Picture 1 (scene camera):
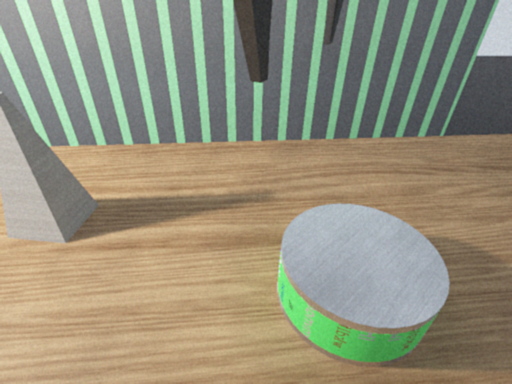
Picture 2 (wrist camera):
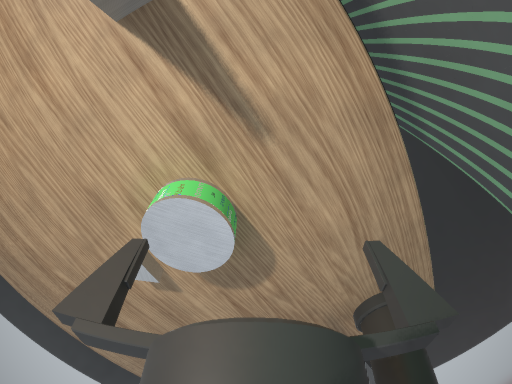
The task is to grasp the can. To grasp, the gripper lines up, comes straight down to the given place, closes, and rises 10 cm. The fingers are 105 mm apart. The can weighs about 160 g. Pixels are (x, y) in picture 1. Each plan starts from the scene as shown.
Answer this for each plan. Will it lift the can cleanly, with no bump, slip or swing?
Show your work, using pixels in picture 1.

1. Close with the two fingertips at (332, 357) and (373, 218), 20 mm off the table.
Way in: clear.
The fingers overlap it by 15 mm from their tips.
Width at the pads: 84 mm
Once gripped, the pads press on it head-on.
Weight: about 160 g
Center of mass: (353, 273), 2 mm horizontally from the middle of where it's gripped
The pads can hold that.
Answer: Yes

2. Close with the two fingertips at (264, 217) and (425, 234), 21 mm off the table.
Way in: clear.
The fingers overlap it by 14 mm from their tips.
They meet a corner or a slope.
That's too steep for friction to hold.
Answer: No

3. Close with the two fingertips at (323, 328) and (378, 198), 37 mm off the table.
Way in: clear.
Between the pads: nothing. They close 2 mm short of it.
Answer: No
